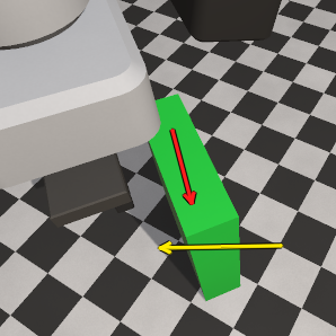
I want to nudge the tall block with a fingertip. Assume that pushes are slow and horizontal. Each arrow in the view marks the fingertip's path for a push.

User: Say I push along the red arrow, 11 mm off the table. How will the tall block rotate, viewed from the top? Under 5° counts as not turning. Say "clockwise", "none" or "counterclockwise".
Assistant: none
